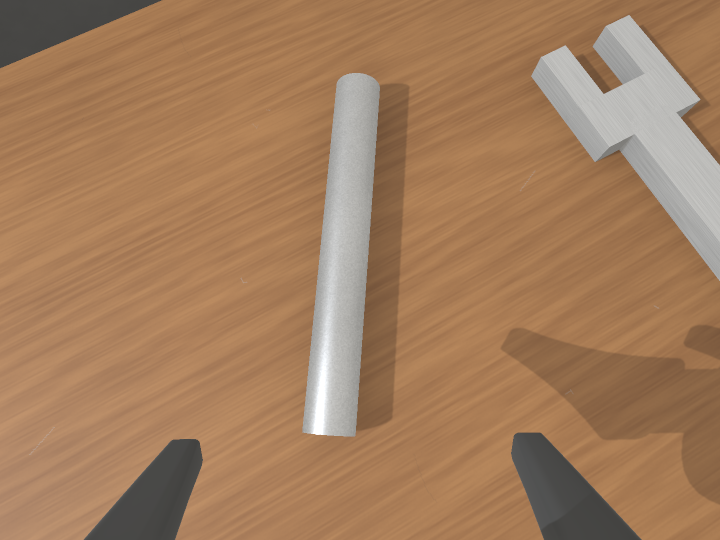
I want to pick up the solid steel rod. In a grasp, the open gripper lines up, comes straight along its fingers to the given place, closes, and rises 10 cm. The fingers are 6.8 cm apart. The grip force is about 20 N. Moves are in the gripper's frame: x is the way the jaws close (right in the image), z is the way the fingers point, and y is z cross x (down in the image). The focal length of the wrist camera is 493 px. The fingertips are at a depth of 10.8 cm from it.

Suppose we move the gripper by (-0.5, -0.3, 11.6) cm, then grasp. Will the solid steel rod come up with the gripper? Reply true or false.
true

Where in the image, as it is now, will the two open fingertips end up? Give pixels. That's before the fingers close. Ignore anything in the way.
(264, 245) and (422, 243)

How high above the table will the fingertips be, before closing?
1.0 cm

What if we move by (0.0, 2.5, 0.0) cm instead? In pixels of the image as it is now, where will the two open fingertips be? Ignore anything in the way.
(215, 530) and (500, 524)
